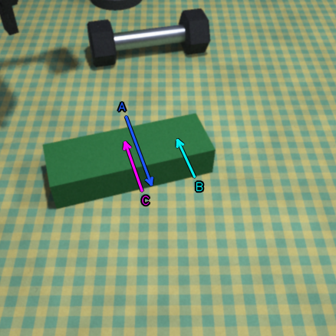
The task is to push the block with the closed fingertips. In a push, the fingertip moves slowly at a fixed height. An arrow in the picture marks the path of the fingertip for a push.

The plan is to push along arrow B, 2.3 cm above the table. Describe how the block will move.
It slides, and turns counterclockwise by about 25° (seen from above).
